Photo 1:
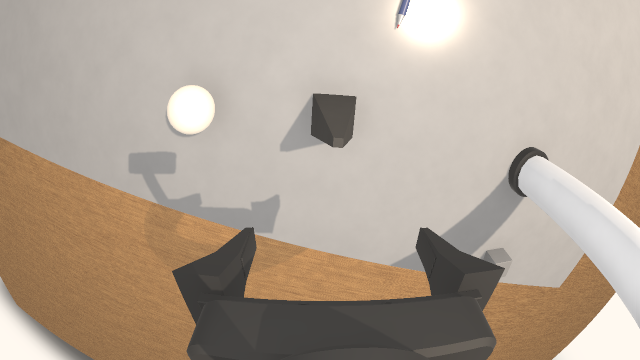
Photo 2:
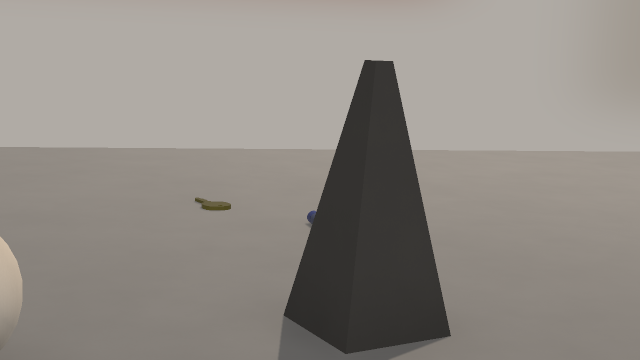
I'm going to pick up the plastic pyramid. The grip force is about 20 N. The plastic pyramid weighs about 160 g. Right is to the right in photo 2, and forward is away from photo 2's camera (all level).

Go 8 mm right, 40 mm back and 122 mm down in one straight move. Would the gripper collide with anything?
No.
